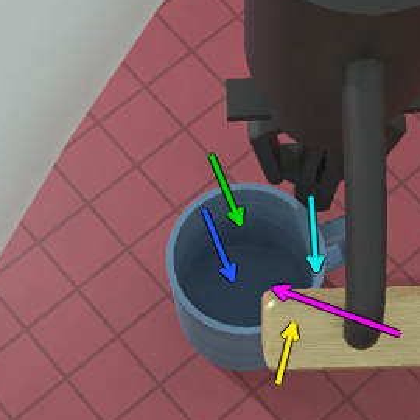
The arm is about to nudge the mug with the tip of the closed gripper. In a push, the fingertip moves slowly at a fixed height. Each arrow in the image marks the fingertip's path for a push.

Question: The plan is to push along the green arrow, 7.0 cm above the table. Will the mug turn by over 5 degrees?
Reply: No

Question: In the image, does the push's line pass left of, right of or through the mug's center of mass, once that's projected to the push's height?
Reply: Through it

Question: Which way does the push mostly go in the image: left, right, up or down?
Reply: down
